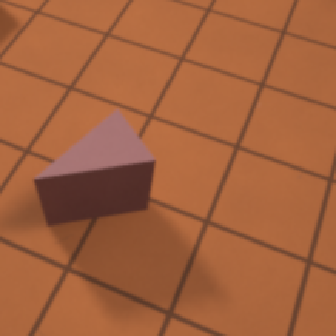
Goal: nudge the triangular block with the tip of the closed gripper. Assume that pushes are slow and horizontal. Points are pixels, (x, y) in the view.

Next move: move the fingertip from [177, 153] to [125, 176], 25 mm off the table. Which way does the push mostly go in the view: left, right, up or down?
left

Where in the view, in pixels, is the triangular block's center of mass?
[103, 176]

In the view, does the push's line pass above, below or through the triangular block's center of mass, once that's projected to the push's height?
Below it

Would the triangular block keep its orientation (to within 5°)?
No
